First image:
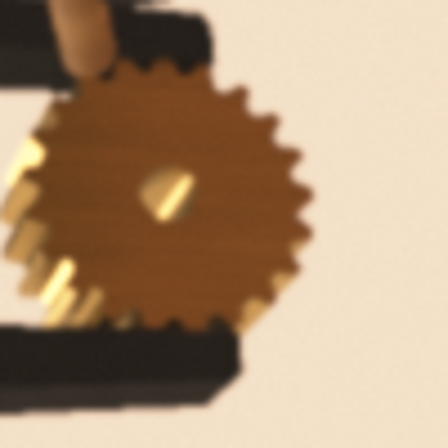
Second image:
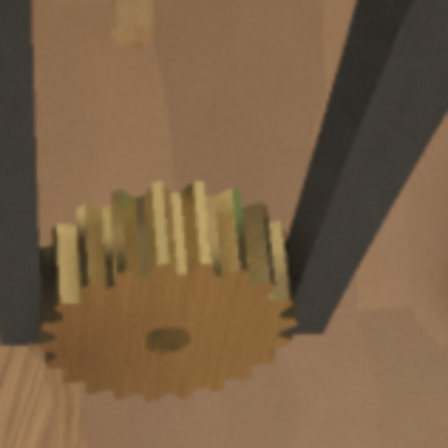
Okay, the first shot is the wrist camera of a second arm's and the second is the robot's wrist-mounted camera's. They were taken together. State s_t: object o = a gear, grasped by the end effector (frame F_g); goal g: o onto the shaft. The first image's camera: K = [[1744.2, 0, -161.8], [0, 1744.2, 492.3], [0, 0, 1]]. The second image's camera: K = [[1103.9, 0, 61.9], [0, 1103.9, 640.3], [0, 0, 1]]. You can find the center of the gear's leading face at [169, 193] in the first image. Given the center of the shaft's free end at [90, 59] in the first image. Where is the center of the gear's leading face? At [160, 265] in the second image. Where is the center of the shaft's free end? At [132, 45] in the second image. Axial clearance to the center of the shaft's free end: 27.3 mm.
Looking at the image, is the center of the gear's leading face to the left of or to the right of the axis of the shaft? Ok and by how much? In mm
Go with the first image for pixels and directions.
5.8 mm right

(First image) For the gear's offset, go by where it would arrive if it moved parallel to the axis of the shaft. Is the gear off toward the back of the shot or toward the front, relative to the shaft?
Toward the front

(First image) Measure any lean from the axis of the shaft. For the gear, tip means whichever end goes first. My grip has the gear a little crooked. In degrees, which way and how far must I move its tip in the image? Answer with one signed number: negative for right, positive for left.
21°

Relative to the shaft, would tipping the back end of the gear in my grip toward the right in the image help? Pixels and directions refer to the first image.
Yes
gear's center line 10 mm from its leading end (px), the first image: [144, 228]
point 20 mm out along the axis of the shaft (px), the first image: [108, 144]
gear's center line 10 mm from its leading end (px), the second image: [165, 328]
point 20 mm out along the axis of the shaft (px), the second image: [137, 200]
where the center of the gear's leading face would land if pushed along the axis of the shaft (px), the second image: [154, 64]
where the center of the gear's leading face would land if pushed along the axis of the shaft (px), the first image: [153, 82]
